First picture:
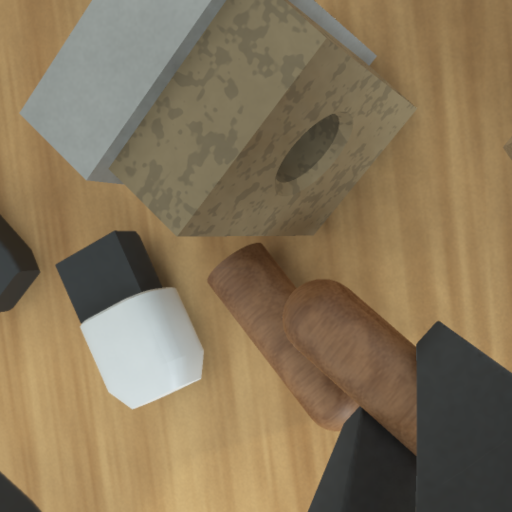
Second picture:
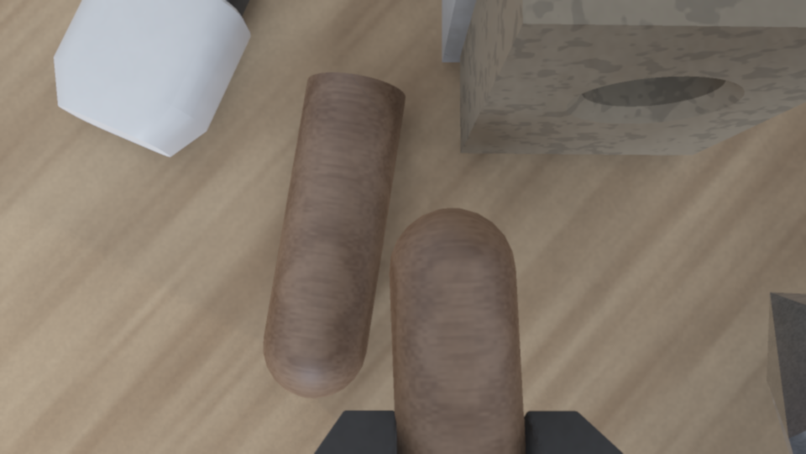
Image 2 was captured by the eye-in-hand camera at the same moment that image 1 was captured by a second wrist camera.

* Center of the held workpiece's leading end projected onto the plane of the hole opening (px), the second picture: (449, 111)
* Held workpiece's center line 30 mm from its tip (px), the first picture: (411, 396)
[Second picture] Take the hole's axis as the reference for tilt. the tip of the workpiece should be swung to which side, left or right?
right
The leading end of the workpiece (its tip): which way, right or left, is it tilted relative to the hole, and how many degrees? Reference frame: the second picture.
Left, 2°
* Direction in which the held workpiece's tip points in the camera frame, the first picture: [-0.76, -0.64, 0.12]
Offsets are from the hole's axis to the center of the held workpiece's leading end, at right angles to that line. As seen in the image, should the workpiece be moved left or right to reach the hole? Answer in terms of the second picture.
Right
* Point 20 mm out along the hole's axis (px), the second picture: (657, 273)
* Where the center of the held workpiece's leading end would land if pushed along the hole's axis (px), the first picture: (250, 250)
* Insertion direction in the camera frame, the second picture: [0.01, -0.99, 0.11]
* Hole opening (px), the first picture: (314, 155)
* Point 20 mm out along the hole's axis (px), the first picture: (394, 229)
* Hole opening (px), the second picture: (651, 102)
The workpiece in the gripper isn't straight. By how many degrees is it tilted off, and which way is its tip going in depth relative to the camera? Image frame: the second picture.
2°, tip toward the camera
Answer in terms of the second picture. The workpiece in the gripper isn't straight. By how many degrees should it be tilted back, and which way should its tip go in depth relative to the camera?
2°, tip away from the camera
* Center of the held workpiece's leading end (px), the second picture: (449, 209)
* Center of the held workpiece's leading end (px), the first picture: (294, 293)
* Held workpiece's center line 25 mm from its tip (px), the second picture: (458, 419)
